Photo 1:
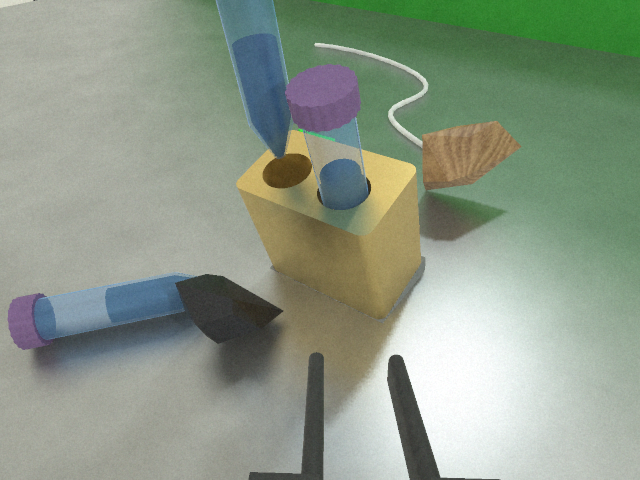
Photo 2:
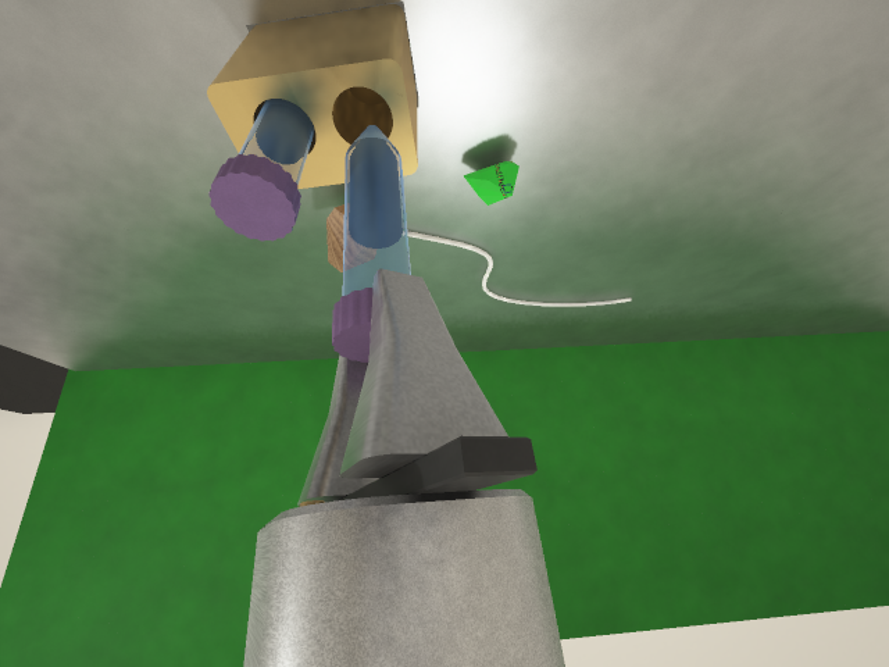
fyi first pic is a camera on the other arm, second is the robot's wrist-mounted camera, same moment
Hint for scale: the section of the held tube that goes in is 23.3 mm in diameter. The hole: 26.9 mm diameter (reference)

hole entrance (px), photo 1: [287, 170]
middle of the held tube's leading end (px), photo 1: [279, 155]
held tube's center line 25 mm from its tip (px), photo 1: [269, 111]
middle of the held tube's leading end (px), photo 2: [372, 131]
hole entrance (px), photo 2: [363, 119]
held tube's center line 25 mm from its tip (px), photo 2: [374, 169]
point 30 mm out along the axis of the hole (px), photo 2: [357, 155]
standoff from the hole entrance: 6.7 mm
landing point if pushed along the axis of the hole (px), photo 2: [373, 123]
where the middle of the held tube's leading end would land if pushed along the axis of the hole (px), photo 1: [283, 165]

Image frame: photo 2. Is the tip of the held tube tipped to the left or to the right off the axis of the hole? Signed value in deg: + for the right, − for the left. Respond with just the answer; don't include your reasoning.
-6

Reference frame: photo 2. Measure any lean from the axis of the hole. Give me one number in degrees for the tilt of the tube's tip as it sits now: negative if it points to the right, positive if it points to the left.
+6°

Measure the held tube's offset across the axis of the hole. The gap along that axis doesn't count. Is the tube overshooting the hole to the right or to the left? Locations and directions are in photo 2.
right

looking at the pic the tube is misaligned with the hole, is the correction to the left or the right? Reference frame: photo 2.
to the left

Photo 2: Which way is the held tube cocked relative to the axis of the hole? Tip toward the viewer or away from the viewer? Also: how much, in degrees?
7° toward

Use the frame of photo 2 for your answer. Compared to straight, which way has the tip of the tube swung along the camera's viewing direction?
Toward the camera

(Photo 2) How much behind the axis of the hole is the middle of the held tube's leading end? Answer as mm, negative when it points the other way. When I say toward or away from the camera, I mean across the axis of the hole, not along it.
0.4

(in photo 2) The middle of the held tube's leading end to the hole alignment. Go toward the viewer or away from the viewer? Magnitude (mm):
0.4 mm toward

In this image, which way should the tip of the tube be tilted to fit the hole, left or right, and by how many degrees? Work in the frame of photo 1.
Right, 5 degrees

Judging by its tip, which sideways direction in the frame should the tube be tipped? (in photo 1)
Right
